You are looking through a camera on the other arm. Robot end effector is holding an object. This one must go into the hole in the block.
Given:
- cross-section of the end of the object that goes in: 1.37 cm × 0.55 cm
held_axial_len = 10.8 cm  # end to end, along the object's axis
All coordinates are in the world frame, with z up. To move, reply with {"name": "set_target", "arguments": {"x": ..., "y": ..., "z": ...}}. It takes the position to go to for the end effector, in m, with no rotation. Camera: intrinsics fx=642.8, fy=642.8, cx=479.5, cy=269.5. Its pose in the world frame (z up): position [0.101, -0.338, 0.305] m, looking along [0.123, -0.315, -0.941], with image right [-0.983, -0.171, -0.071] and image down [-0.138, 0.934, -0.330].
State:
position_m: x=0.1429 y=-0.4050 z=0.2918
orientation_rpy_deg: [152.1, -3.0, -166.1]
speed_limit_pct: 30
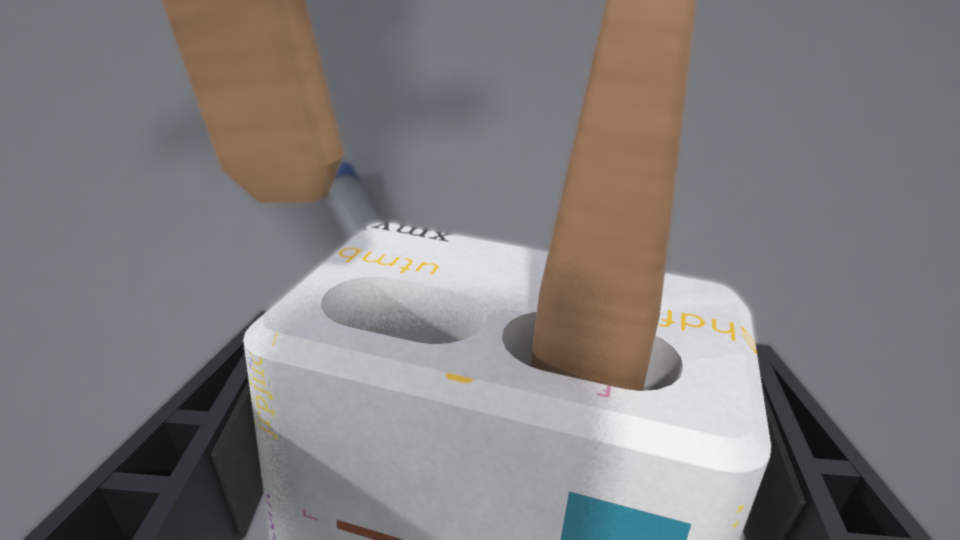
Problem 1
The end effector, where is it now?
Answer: x=0.1429 y=-0.4050 z=0.2918
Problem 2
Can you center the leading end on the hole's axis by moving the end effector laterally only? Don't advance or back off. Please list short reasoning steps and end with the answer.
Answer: Now at x=0.1429 y=-0.4050 z=0.2918
Move by x=-0.0096 y=-0.0061 z=-0.0057
x: 0.1429 - 0.0096 = 0.1333
y: -0.4050 - 0.0061 = -0.4111
z: 0.2918 - 0.0057 = 0.2861
So: {"name": "set_target", "arguments": {"x": 0.1333, "y": -0.4111, "z": 0.2861}}
